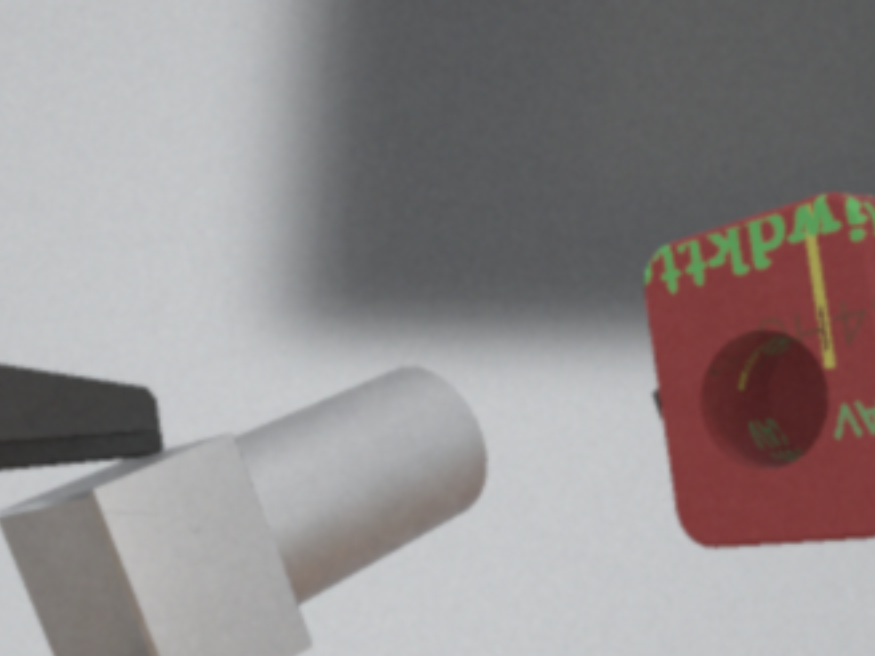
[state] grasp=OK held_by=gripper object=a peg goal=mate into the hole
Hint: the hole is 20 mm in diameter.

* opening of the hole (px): [761, 400]
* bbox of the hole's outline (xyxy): [700, 330, 828, 469]
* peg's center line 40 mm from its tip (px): [147, 579]
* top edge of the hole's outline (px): [755, 330]
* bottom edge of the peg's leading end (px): [453, 494]
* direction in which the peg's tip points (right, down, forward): [0.72, -0.35, 0.60]
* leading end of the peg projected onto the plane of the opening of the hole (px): [740, 406]
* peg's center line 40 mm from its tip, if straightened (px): [114, 469]

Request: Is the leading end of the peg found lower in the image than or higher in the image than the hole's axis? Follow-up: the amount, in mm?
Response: lower, 1 mm

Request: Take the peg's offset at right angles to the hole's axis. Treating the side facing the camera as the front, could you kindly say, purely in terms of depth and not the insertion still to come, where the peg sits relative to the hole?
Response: Behind it

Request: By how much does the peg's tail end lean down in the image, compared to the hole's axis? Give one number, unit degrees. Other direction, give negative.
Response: 14.9

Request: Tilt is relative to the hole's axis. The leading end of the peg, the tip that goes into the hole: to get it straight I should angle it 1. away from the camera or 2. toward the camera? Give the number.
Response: 2
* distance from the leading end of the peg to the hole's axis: 3 mm
